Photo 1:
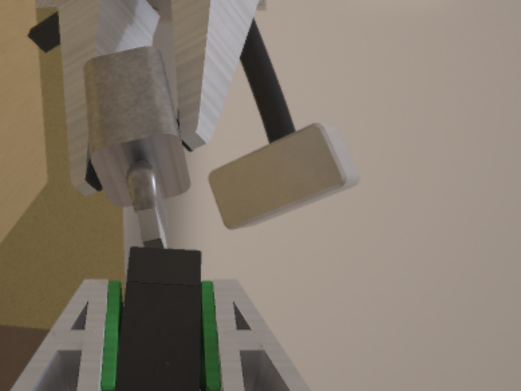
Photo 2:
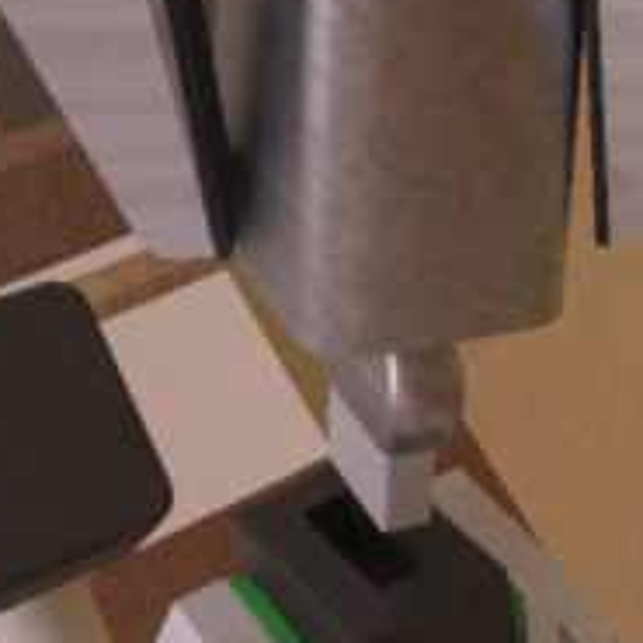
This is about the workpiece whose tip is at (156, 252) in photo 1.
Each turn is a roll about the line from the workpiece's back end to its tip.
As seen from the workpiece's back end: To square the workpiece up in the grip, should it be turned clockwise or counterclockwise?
Clockwise
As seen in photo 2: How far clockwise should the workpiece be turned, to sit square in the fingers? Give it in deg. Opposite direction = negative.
+28.1
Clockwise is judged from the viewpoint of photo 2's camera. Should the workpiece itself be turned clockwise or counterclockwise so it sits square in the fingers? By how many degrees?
Clockwise, 28.1 degrees
